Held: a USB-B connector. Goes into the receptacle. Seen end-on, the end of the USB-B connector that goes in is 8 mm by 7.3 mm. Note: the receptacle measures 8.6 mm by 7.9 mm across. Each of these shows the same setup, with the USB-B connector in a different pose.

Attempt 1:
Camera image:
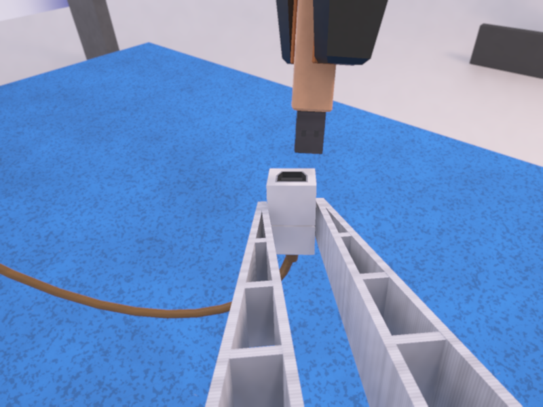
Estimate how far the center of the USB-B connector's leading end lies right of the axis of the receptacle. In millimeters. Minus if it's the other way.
5

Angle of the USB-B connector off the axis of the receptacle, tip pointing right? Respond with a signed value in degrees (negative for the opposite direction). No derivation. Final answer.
-3.5

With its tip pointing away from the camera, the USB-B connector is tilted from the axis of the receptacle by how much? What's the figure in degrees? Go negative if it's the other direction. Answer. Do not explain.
-7.9
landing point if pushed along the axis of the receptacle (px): [307, 176]

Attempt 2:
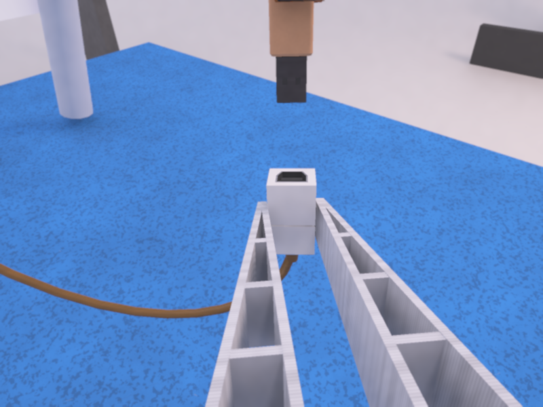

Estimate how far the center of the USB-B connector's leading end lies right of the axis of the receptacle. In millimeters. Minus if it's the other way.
0

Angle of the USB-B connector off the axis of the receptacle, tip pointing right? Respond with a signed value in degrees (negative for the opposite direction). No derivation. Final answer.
0.0

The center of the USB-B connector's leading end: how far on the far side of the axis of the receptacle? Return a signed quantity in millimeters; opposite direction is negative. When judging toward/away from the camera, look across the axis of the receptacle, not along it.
0

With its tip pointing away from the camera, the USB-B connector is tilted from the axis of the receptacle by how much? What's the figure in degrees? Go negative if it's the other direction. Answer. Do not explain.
0.0
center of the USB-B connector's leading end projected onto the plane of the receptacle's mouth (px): [291, 176]

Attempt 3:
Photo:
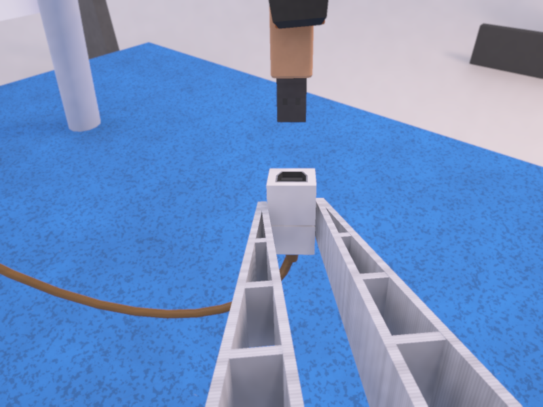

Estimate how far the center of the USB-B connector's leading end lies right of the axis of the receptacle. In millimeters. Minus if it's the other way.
0

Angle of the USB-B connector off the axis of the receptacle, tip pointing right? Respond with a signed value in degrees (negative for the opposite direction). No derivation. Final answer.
-0.2

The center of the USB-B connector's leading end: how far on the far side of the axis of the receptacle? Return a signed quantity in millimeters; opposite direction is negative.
0

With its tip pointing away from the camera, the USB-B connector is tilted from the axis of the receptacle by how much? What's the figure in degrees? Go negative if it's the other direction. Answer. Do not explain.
-0.1
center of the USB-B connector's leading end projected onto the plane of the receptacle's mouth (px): [291, 176]

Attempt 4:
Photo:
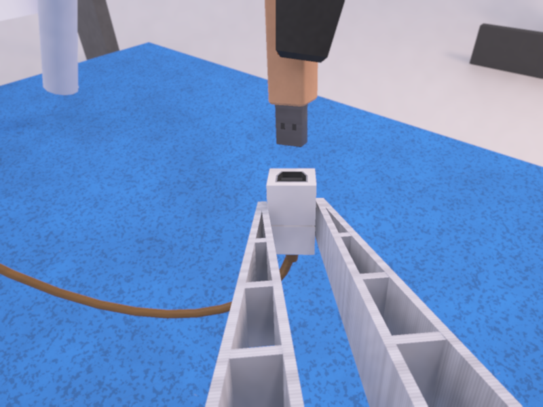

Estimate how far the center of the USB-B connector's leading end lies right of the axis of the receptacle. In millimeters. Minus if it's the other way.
1

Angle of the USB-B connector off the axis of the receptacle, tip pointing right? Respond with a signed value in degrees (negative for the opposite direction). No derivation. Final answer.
0.7

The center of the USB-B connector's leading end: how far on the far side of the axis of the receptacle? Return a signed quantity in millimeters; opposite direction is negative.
1

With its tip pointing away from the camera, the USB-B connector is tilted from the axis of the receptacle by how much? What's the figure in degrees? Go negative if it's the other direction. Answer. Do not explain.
0.8
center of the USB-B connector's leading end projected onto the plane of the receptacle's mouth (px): [293, 174]

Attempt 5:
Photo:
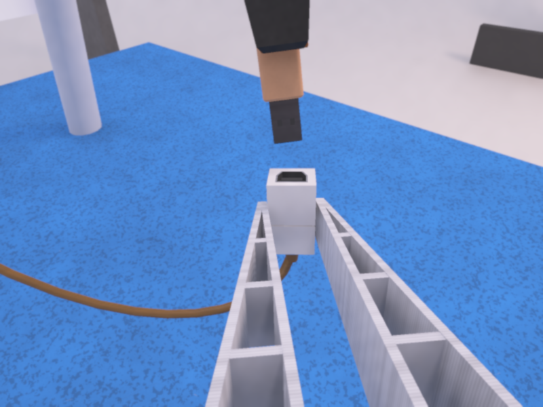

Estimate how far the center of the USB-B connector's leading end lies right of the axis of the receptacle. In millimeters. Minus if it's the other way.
-1

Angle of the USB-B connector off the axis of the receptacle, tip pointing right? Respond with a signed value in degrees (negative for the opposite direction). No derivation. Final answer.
5.9

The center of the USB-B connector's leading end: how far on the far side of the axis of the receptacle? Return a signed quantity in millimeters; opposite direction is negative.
-1

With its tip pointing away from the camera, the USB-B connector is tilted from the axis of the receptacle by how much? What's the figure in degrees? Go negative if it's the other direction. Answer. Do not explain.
-2.6
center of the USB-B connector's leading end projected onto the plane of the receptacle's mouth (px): [287, 177]

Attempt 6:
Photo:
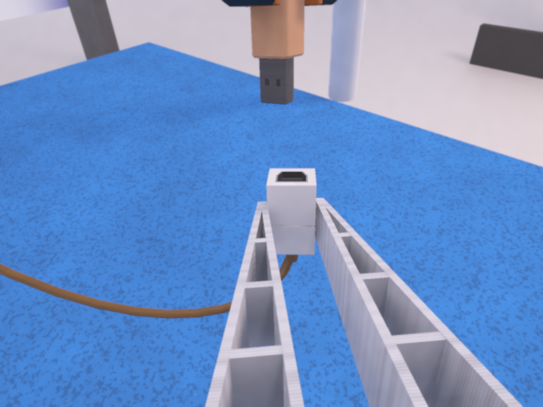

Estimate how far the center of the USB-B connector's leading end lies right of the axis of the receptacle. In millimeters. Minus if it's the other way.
-3

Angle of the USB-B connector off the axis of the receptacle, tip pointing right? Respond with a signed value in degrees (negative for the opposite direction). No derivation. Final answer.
0.0

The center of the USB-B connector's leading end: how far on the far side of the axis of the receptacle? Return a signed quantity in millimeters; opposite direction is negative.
3

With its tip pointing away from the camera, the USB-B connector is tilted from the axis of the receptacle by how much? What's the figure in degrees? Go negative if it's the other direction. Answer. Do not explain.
0.0
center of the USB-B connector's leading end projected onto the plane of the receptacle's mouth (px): [280, 173]
